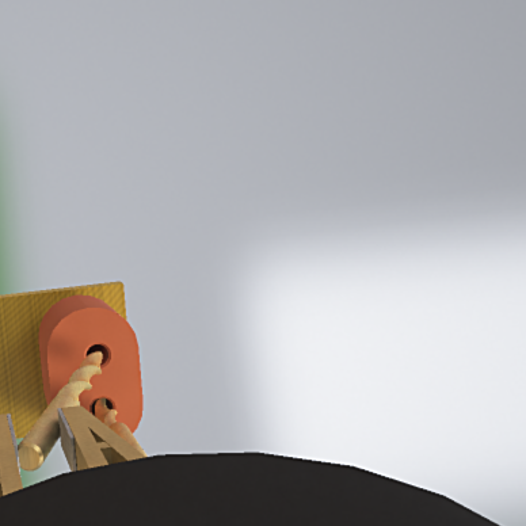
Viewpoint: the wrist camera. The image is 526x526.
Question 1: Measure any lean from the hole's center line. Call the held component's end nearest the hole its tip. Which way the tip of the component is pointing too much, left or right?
It points too much to the right.

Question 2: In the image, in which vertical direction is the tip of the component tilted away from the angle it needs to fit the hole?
Up

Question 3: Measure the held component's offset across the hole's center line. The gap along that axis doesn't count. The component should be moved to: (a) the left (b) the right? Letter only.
b
